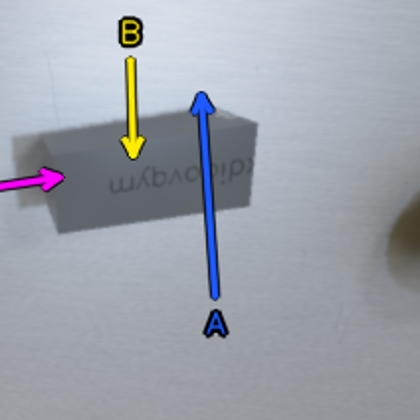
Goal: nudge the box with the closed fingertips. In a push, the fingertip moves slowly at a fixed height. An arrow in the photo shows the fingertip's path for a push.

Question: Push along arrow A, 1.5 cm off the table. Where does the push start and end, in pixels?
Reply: From (215, 296) to (201, 95)

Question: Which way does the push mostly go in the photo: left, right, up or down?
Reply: up

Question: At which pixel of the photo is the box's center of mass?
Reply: (138, 168)

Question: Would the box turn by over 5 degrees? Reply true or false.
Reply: true
